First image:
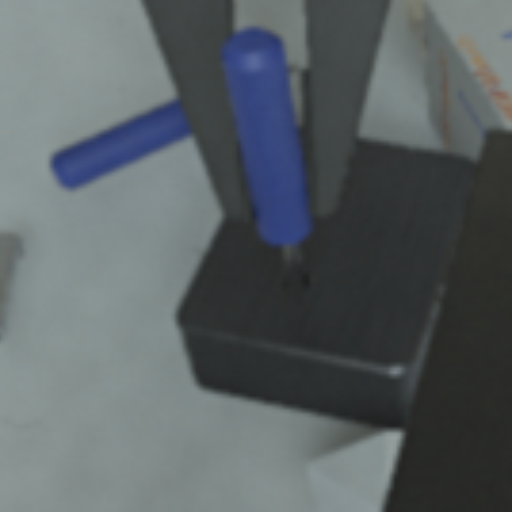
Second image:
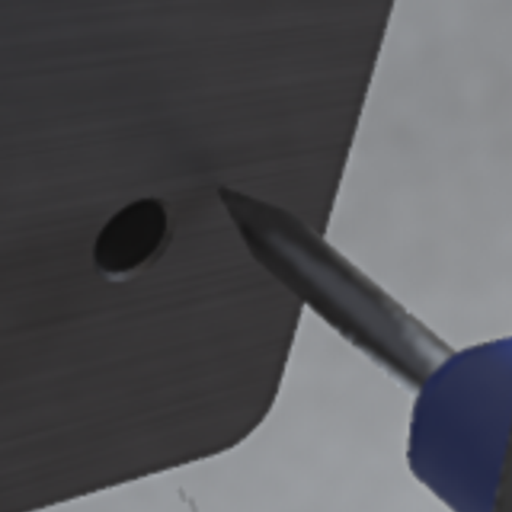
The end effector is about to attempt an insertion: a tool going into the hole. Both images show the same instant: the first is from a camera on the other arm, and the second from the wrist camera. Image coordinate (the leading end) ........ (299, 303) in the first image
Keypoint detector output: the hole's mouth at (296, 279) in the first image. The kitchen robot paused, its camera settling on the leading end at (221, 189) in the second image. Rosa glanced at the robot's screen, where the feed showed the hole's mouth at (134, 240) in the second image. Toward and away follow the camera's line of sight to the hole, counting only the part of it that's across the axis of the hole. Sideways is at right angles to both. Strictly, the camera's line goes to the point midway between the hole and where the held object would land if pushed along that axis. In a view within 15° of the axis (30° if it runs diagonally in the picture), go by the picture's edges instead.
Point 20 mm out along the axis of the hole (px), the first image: (285, 218)
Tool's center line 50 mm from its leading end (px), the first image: (268, 134)
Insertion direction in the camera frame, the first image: [0.00, 0.61, 0.79]
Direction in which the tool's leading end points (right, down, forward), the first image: [0.00, 0.61, 0.79]
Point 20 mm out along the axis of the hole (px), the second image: (327, 417)
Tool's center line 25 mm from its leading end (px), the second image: (469, 405)
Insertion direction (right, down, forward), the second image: [-0.68, -0.54, 0.50]
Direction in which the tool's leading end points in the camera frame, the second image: [-0.68, -0.54, 0.50]
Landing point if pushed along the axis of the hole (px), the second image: (219, 188)
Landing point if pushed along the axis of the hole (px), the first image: (299, 304)

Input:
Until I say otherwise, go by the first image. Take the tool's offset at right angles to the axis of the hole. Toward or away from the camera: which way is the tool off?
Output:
Toward the camera

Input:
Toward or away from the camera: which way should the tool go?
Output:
Away from the camera

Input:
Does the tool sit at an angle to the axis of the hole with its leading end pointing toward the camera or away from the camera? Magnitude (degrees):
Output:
0°

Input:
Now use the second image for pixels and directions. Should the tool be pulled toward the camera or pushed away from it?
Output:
pulled

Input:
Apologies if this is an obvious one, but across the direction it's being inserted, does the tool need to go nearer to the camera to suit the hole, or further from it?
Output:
nearer

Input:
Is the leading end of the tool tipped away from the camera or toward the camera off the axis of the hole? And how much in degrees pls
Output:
0°

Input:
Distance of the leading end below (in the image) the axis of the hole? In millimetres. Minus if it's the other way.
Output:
-6
